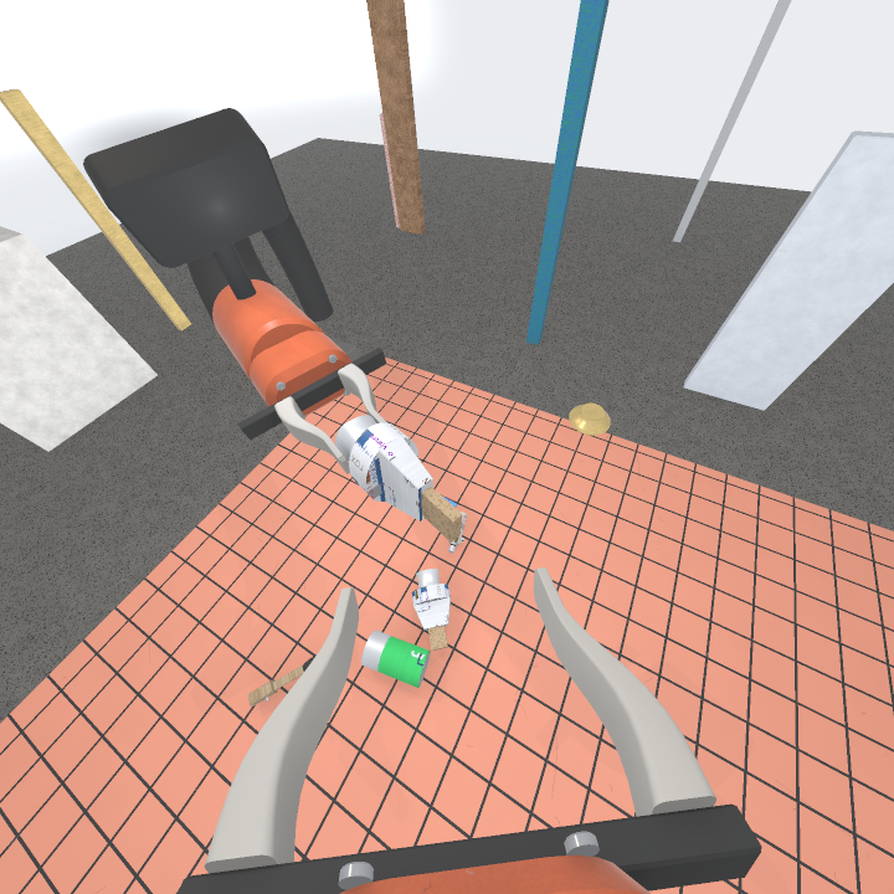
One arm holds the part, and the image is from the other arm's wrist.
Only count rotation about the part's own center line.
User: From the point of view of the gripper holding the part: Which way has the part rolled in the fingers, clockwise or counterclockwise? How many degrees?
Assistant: 10.6 degrees counterclockwise
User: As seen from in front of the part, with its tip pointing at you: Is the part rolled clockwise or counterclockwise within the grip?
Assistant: clockwise
